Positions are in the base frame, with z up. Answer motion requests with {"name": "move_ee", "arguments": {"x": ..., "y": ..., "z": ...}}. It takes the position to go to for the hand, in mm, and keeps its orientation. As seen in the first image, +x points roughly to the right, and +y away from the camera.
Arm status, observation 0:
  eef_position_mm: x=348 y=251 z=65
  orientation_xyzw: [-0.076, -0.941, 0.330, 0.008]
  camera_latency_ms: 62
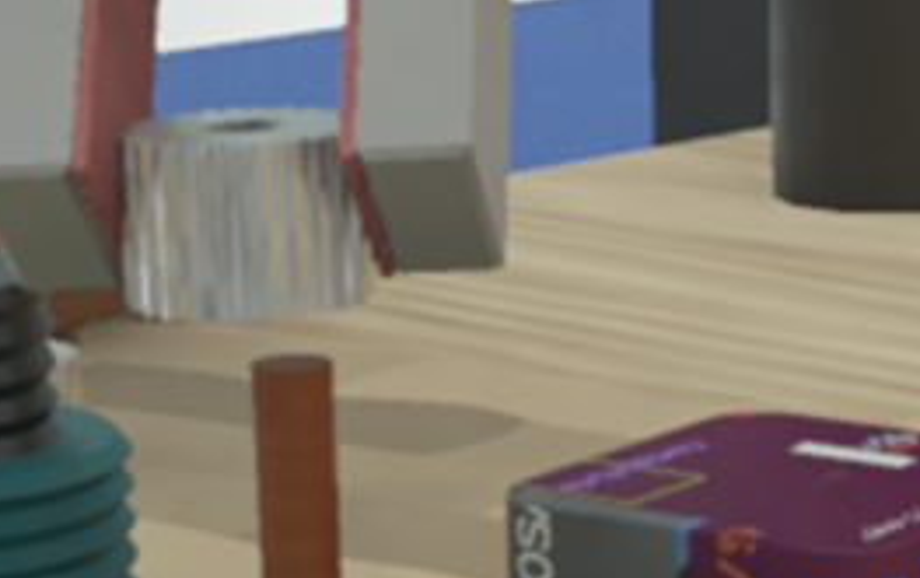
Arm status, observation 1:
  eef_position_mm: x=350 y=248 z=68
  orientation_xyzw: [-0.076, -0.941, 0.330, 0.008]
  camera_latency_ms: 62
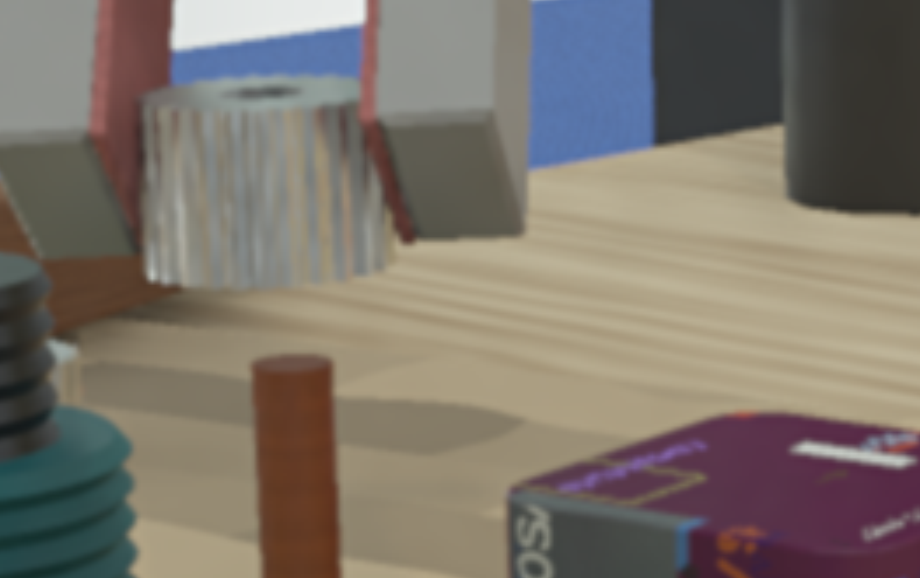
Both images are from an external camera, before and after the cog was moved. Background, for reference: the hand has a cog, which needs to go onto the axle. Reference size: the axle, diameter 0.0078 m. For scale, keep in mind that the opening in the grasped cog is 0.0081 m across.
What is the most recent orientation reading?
[-0.076, -0.941, 0.330, 0.008]
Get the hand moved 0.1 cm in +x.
{"name": "move_ee", "arguments": {"x": 351, "y": 248, "z": 68}}
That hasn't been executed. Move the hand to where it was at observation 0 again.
{"name": "move_ee", "arguments": {"x": 348, "y": 251, "z": 65}}
